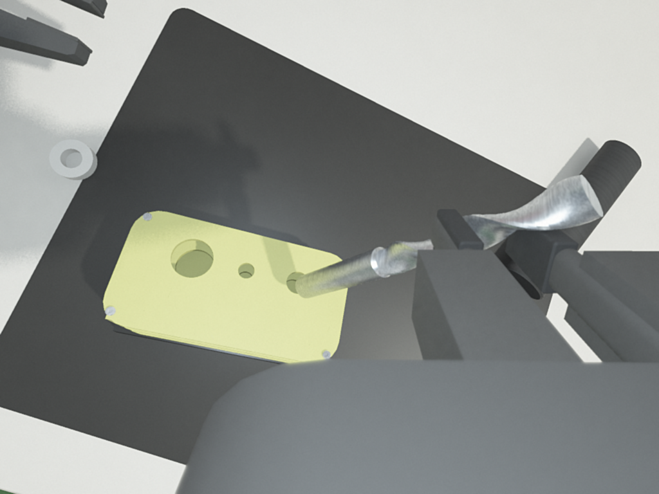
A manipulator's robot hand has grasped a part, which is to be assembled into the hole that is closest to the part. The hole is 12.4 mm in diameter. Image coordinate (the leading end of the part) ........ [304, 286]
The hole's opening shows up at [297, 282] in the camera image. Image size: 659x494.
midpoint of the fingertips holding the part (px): [481, 231]
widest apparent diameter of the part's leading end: 19 px
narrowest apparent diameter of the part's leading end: 16 px
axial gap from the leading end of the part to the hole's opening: 13.7 mm
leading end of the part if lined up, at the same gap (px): [302, 276]
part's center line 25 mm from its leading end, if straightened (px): [314, 274]
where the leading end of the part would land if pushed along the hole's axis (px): [300, 292]
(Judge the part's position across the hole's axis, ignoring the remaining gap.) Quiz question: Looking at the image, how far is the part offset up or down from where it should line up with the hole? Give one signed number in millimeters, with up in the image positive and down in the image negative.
-5.3 mm
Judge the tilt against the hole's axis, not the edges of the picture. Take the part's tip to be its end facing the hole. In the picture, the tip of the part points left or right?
left
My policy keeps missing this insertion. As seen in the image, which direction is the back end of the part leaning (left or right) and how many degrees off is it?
Right, 21 degrees
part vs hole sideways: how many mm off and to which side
1.5 mm, right
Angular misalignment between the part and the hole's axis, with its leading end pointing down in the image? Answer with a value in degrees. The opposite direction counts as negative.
-1
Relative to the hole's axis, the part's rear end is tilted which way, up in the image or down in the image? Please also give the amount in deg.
1° down
